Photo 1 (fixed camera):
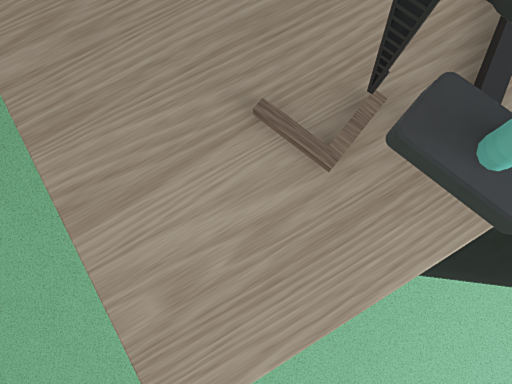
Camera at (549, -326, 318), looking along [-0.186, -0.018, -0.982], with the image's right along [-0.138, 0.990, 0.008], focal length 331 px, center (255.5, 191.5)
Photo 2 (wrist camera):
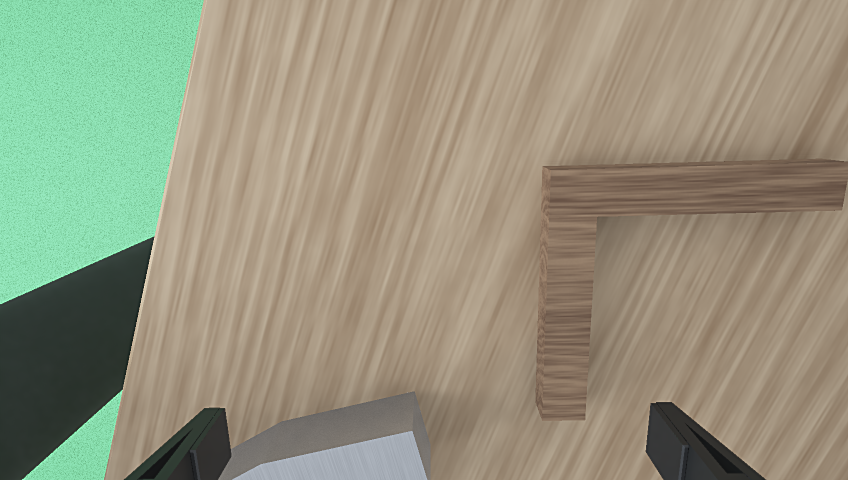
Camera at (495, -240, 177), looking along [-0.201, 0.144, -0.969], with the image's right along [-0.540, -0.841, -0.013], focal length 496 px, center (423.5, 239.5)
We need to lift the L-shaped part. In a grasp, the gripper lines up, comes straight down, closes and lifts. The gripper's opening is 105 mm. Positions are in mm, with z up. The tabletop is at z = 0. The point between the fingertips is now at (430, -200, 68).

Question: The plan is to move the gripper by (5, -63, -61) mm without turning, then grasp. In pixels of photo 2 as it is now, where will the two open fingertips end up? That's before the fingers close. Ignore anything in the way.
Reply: (429, 230) and (730, 224)

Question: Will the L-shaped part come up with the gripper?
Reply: No.
